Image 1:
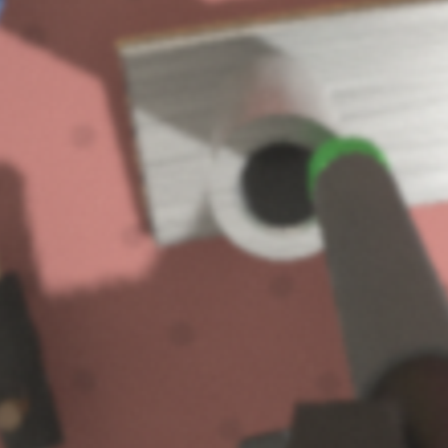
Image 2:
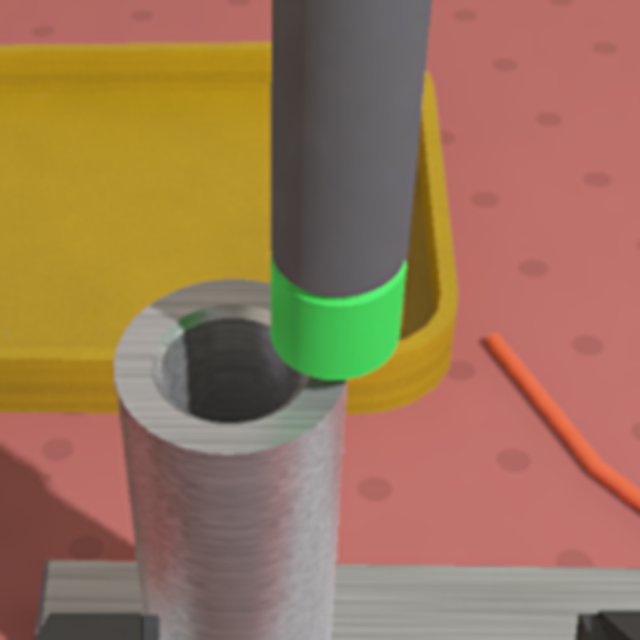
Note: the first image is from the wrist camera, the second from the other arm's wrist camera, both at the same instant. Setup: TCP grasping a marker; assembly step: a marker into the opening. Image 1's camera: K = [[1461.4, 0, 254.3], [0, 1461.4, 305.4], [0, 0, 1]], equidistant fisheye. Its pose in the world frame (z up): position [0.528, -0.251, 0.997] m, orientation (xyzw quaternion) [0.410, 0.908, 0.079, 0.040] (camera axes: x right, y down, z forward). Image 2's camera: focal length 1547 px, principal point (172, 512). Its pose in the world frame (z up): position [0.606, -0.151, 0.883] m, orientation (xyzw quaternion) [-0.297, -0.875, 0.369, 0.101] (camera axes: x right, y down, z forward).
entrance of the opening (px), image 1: (283, 186)
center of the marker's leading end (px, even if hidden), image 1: (348, 173)
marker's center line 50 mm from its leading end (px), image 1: (385, 284)
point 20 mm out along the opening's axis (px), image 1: (288, 224)
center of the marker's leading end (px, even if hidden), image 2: (334, 339)
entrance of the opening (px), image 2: (230, 362)
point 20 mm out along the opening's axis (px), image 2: (225, 193)
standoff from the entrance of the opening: 2.1 mm
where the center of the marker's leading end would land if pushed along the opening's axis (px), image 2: (333, 354)
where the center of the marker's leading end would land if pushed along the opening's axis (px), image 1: (347, 170)

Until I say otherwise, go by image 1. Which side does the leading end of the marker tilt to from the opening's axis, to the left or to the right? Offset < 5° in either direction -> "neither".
neither

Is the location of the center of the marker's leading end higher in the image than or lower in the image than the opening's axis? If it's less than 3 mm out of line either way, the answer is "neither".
neither
